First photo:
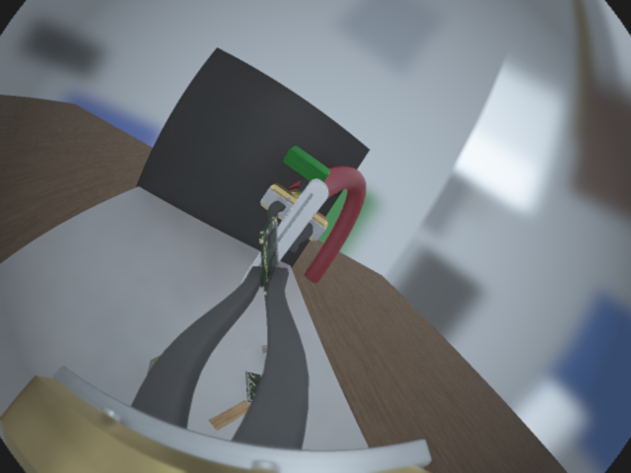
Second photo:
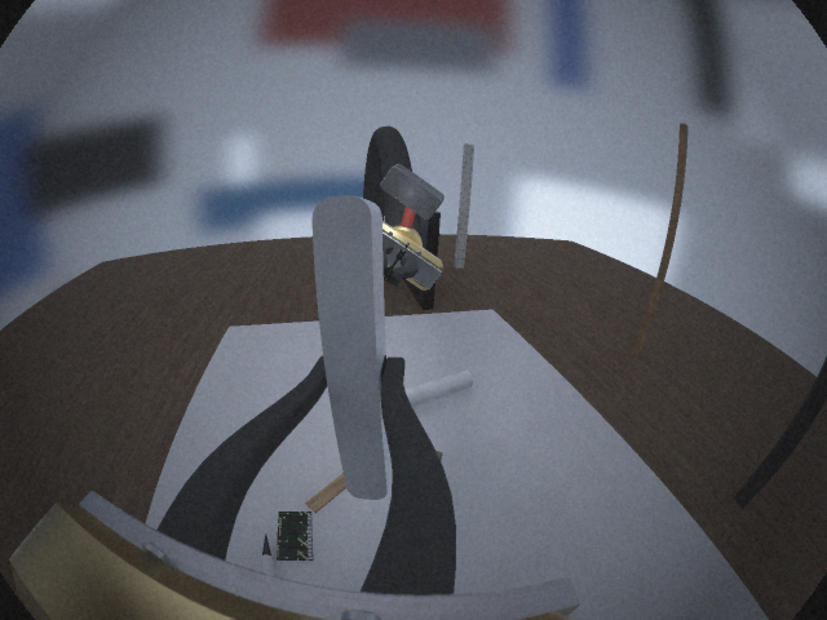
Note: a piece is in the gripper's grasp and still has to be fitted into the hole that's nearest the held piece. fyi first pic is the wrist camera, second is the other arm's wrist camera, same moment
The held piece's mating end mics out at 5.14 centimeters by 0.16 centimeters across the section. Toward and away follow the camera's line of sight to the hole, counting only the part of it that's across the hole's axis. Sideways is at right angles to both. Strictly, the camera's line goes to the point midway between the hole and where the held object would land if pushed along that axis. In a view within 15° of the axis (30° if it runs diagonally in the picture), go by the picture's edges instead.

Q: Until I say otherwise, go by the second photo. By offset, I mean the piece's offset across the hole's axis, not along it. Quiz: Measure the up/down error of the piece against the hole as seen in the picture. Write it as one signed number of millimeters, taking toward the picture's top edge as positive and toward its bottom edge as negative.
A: -7.5 mm

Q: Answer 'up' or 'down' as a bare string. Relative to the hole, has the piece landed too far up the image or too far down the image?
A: down

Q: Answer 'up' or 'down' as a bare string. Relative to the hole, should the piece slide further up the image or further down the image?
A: up

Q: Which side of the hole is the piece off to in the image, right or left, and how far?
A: Left, 0.9 mm

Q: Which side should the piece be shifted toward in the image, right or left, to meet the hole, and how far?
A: Right, 0.9 mm

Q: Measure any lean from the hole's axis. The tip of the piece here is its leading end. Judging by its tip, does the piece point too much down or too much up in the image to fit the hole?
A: up

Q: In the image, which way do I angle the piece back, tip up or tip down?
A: Tip down
